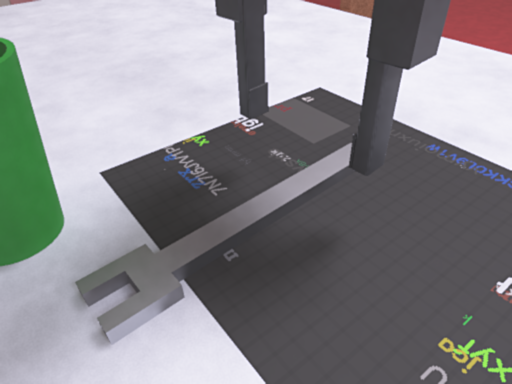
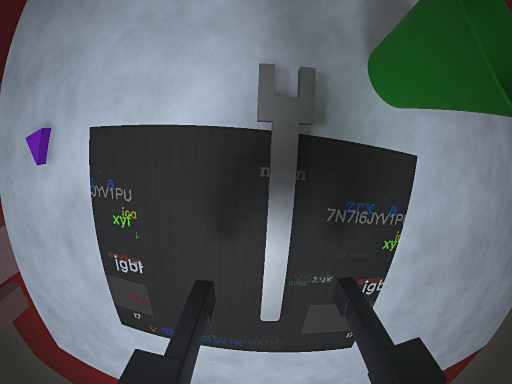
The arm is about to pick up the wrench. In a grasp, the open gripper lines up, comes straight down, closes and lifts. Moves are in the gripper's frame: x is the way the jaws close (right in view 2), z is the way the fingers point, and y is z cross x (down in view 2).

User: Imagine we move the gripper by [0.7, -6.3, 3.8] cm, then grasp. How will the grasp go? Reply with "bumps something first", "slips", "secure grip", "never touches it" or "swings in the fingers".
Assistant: secure grip

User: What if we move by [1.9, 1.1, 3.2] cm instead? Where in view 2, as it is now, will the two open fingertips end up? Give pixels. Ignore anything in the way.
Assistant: [248, 276] and [342, 272]

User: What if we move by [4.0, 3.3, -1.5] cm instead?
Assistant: [280, 344] and [383, 329]

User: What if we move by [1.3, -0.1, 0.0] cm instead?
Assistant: [236, 290] and [354, 285]

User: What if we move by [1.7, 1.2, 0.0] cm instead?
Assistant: [243, 306] and [355, 299]

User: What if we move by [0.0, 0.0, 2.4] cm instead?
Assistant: [220, 269] and [324, 268]

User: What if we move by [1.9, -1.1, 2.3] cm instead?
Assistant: [247, 258] and [352, 254]
